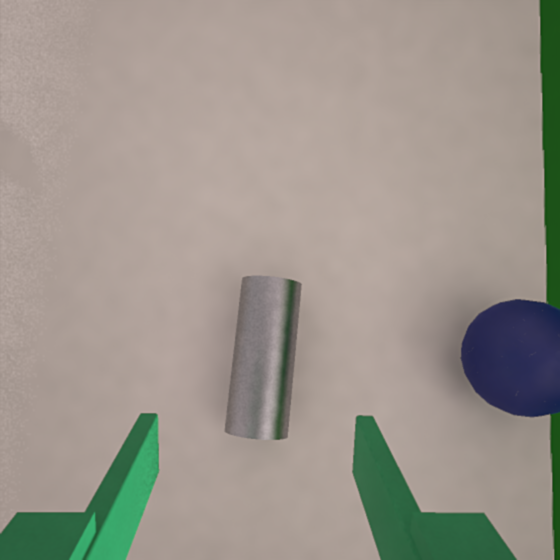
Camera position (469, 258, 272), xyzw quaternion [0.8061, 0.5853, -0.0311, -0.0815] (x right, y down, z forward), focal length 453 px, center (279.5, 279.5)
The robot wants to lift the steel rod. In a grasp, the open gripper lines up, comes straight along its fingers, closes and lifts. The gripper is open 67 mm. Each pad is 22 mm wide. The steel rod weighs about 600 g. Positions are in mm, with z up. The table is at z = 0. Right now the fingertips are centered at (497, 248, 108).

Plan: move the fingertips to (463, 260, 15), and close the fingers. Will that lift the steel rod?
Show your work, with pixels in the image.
Open fingertips: (200, 345) and (319, 347)
Their height above the table: 15 mm
Way in: clear.
The fingers overlap it by 24 mm from their tips.
Width at the pads: 35 mm
Once gripped, the pads press on it about 5° from head-on.
Weight: about 600 g
Center of mass: (264, 355)
The pads can hold that.
Answer: Yes.

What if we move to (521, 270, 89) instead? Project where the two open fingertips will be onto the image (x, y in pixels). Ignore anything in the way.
(244, 477) and (417, 478)

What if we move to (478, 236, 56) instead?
(145, 390) and (291, 391)

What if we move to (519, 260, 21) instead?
(227, 446) and (353, 446)

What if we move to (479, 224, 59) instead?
(119, 400) and (268, 402)
